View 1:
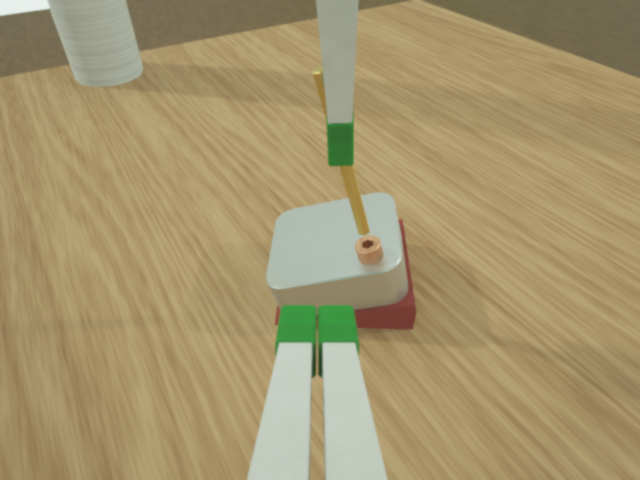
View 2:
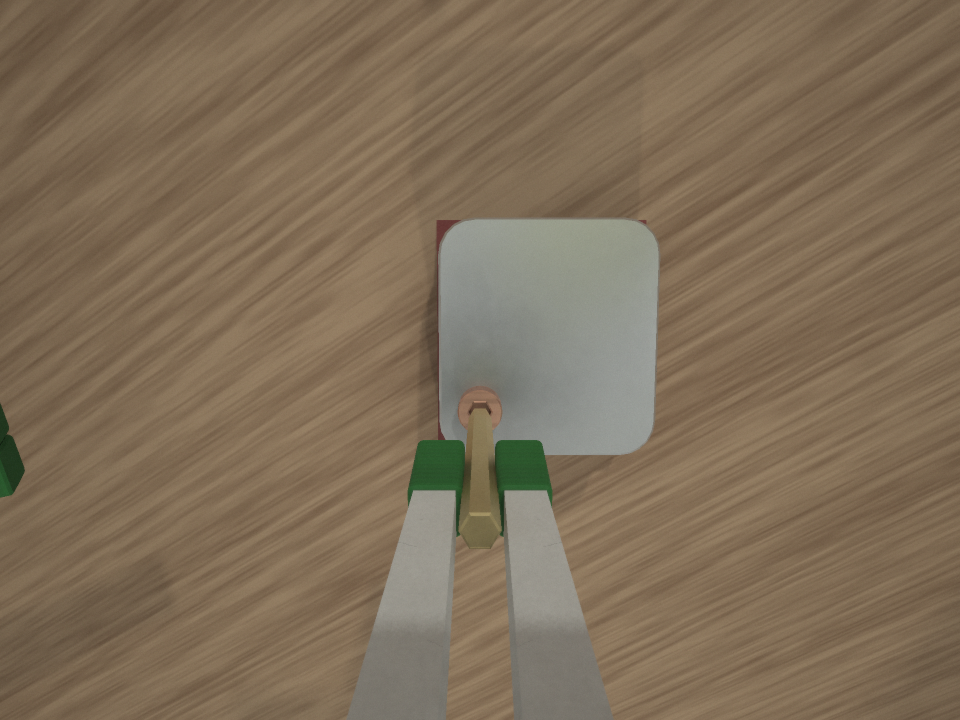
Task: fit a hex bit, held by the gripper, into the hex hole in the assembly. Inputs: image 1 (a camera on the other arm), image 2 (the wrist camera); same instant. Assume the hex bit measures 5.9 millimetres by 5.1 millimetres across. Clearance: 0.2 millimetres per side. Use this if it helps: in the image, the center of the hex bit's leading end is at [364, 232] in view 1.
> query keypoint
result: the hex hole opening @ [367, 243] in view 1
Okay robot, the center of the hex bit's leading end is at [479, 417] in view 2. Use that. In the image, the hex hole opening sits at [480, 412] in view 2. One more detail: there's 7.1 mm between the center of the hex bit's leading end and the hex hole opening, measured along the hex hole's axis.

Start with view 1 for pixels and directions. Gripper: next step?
It's lined up and straight, so push it straight in.
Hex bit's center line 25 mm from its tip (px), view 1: [352, 187]
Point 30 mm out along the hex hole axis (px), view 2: [480, 438]
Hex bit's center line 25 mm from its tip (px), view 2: [479, 440]
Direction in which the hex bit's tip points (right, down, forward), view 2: [0.00, -0.11, 0.99]
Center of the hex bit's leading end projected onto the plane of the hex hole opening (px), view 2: [479, 412]
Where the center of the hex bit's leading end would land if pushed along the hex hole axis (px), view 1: [367, 243]
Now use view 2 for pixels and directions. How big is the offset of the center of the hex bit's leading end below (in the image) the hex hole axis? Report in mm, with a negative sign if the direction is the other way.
0
